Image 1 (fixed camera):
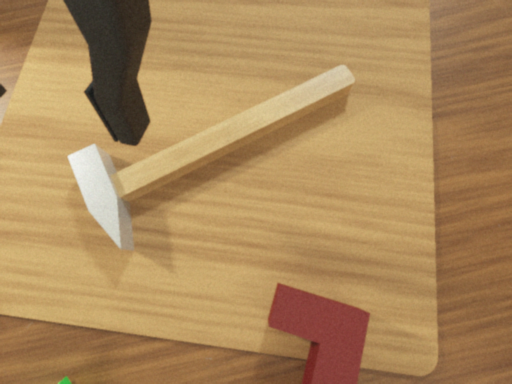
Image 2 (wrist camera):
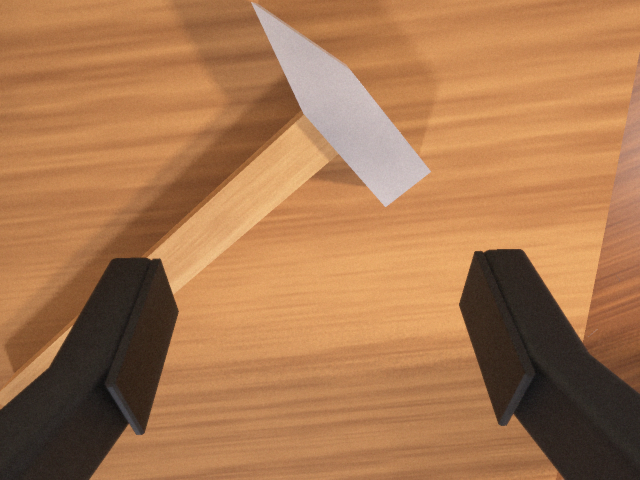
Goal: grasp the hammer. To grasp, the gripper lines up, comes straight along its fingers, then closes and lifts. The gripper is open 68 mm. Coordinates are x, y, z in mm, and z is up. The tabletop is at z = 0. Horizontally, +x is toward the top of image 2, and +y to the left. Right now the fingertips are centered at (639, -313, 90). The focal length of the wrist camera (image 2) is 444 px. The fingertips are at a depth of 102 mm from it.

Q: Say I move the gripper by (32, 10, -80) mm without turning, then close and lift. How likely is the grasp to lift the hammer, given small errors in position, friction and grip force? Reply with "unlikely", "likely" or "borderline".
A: borderline

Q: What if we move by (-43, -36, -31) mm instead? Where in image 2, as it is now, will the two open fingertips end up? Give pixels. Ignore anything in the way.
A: (323, 344) and (524, 339)

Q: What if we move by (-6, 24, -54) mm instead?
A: (147, 216) and (344, 212)

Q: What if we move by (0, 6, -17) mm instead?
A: (165, 250) and (421, 244)

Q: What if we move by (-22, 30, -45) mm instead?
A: (129, 270) and (328, 265)

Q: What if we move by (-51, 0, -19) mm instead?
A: (211, 389) and (423, 384)

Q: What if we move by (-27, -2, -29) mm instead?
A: (215, 308) and (430, 303)

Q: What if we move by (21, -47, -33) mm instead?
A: (365, 154) and (611, 149)
